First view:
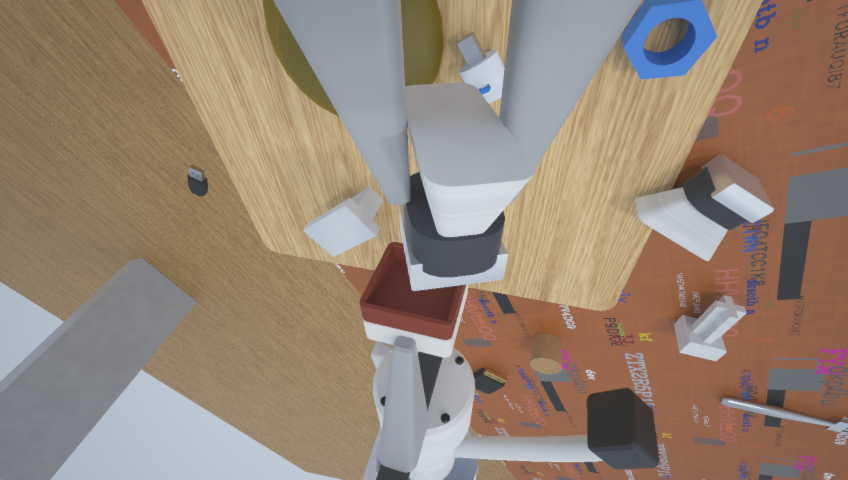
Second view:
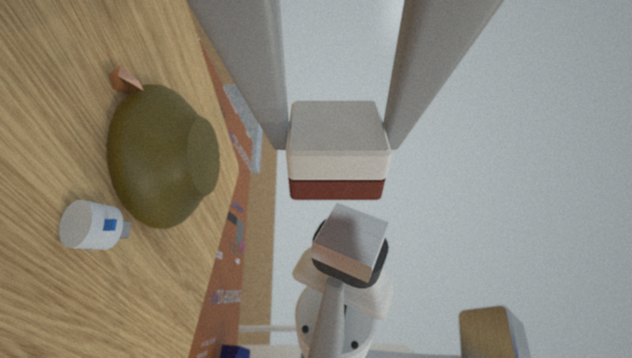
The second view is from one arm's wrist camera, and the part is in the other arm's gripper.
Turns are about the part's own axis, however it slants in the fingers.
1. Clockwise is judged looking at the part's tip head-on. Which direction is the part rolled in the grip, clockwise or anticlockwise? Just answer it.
Clockwise
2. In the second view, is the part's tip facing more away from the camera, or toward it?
Toward
